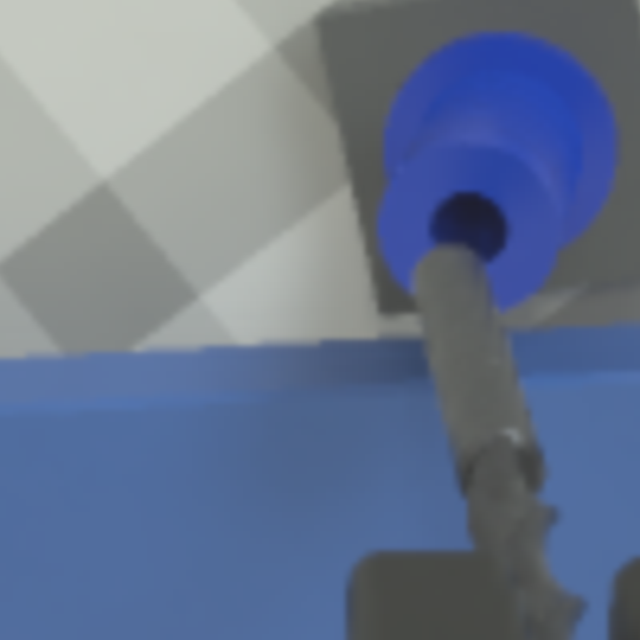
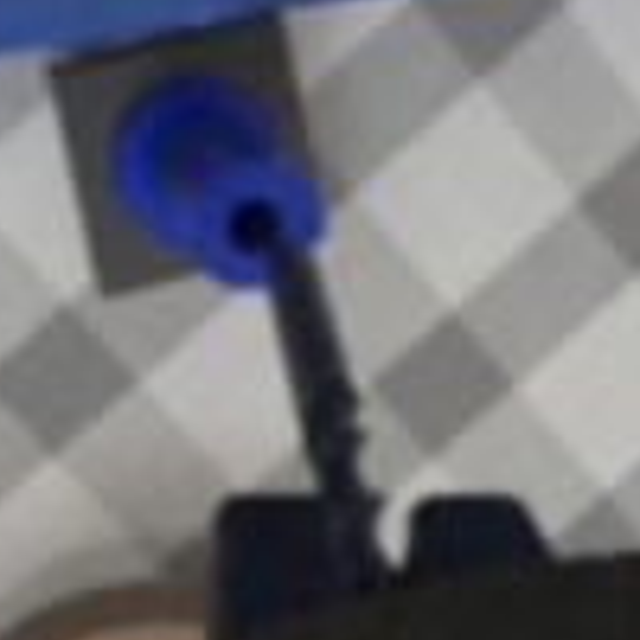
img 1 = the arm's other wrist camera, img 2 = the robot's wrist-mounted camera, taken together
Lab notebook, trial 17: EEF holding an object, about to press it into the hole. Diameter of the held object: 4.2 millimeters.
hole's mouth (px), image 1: (468, 230)
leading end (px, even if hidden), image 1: (449, 279)
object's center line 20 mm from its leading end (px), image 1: (481, 400)
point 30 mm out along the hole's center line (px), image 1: (405, 394)
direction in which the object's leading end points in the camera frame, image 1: [0.03, -0.24, 0.97]
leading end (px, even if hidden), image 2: (289, 265)
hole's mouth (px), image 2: (254, 226)
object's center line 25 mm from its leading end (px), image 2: (319, 378)
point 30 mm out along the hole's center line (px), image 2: (368, 352)
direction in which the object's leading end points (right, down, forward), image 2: [0.03, -0.24, 0.97]
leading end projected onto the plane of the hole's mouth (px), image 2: (254, 226)
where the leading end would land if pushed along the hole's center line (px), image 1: (468, 229)
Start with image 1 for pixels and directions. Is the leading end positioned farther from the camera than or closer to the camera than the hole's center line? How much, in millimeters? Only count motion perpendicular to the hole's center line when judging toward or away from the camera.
0.1 mm closer
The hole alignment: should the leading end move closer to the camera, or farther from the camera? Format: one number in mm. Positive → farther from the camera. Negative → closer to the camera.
0.1
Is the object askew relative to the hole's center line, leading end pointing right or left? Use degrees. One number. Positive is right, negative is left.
-10
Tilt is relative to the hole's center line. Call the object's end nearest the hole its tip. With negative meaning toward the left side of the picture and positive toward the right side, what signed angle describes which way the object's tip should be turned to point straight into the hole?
+10°
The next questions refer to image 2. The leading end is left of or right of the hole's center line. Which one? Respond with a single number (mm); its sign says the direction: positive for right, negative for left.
0.0
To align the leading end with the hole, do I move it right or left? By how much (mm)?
0.0 mm
